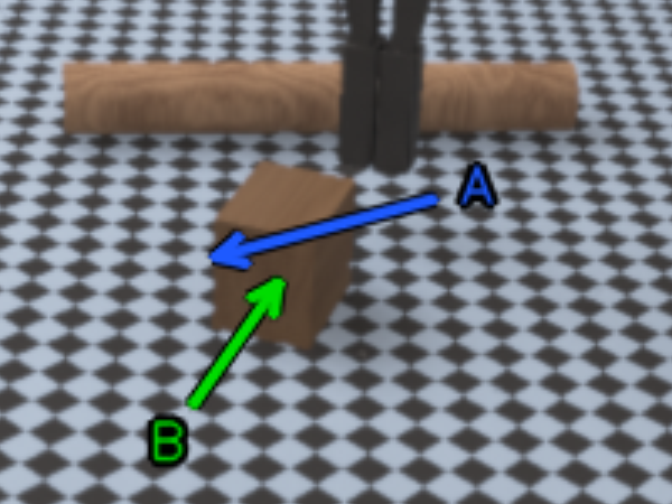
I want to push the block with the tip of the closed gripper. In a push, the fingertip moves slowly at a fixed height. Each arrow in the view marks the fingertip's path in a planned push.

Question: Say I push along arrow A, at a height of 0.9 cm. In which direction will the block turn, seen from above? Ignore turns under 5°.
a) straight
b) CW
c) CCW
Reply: c
